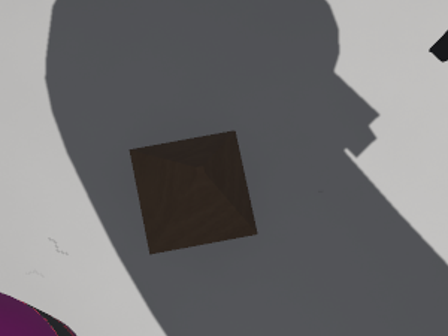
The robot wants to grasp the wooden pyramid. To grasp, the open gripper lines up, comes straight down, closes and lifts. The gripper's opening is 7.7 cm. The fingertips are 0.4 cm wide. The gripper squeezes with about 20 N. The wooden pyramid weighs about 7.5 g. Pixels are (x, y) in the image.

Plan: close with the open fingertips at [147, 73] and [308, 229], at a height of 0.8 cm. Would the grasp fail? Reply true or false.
true
